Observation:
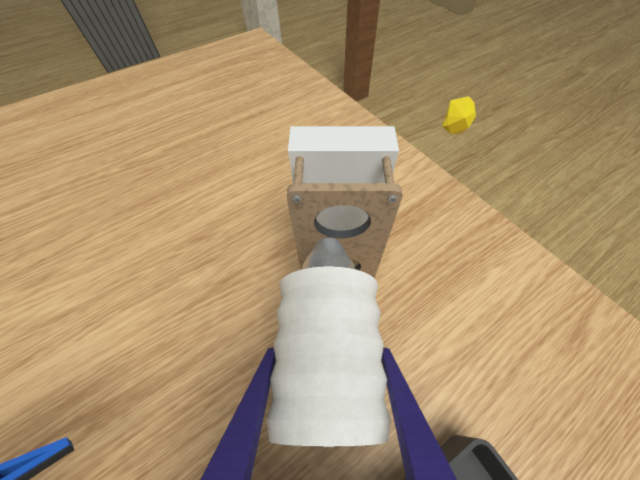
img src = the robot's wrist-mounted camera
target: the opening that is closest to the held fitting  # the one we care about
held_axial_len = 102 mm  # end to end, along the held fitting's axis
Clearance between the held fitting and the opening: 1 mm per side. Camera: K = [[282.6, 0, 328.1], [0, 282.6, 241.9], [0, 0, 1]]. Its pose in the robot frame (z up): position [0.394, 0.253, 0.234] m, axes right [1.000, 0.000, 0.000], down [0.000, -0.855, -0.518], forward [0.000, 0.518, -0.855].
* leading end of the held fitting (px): (328, 244)
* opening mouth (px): (342, 223)
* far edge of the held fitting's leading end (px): (328, 249)
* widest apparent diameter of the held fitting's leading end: 23 px
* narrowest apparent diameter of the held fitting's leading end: 12 px
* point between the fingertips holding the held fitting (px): (328, 351)
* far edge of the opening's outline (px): (342, 237)
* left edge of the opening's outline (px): (315, 223)
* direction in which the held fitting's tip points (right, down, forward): [0.00, -0.86, 0.52]
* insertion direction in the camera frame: [0.00, -0.86, 0.52]
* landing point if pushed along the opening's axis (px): (328, 233)
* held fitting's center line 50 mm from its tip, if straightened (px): (328, 323)
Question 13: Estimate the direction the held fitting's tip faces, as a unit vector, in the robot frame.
[0.00, 1.00, 0.00]
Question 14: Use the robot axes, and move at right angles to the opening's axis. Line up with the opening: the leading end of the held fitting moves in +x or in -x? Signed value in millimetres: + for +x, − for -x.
+8.4
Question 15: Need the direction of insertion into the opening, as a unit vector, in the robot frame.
[0.00, 1.00, 0.00]
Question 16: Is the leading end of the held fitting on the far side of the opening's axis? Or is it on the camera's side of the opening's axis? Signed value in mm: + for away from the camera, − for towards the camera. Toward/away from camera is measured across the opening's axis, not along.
+11.2
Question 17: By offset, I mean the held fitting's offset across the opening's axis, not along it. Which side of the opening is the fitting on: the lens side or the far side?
the far side
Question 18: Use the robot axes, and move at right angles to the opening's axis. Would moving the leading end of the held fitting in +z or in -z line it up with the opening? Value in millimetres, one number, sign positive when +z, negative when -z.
+11.4
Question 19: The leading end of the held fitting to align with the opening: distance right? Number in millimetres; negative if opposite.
+8.7
